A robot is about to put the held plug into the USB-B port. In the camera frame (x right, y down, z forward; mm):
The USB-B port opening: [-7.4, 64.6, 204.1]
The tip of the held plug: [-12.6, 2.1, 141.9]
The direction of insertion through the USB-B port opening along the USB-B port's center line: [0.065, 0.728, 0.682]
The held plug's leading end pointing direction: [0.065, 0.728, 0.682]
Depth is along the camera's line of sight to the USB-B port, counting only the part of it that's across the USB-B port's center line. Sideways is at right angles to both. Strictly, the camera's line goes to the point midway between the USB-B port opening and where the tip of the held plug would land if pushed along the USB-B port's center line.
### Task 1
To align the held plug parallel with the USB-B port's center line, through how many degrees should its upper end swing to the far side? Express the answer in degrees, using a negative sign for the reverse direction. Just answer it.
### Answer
0

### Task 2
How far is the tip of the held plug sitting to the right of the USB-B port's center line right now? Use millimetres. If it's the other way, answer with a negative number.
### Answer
0.0

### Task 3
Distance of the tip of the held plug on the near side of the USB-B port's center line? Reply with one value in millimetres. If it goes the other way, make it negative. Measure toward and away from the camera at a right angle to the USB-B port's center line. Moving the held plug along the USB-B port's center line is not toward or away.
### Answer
+2.7

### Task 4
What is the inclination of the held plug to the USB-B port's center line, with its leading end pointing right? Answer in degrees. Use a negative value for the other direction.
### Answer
0
